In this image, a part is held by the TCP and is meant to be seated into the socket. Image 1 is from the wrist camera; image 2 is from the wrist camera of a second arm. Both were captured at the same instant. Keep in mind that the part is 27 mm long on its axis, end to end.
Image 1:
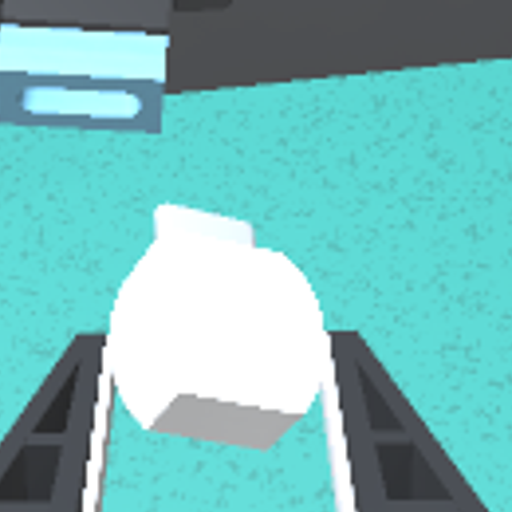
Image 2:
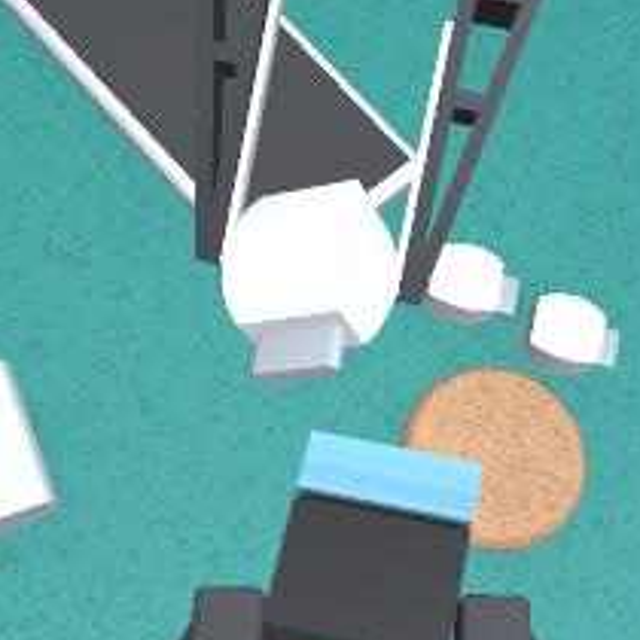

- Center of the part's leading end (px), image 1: (204, 218)
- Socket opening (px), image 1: (79, 102)
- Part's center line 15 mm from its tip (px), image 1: (215, 328)
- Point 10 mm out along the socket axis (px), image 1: (72, 169)
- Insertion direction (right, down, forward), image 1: [0.03, -0.79, 0.61]
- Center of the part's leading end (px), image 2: (294, 374)
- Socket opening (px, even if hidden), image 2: (395, 464)
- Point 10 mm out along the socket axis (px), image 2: (411, 391)
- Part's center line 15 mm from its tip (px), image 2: (309, 277)
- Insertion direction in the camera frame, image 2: [-0.22, 0.87, -0.44]
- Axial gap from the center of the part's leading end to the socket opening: 12.0 mm
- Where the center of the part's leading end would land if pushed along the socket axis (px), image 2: (270, 458)
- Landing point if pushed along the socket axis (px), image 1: (206, 139)

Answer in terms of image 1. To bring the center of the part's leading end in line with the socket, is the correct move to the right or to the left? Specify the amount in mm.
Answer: Left, 15.3 mm

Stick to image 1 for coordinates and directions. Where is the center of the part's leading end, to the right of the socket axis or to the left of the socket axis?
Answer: Right

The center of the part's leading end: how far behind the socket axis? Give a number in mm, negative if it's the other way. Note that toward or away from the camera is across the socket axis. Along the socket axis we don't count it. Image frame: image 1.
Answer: 5.1

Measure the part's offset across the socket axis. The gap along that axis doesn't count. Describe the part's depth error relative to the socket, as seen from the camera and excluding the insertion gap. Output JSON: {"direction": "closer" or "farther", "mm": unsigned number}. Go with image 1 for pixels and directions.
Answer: {"direction": "farther", "mm": 5.1}

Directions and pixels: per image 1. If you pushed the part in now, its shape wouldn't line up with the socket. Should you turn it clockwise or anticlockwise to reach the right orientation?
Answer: Turn it anticlockwise.

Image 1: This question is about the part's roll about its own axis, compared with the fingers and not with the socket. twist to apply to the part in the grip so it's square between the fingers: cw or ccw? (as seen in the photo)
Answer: ccw

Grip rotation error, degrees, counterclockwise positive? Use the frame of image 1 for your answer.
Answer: -27°

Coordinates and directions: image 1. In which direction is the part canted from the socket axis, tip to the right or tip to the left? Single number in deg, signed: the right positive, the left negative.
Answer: -6

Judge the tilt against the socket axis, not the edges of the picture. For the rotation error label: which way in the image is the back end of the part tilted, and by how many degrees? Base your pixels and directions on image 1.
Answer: Right, 6°
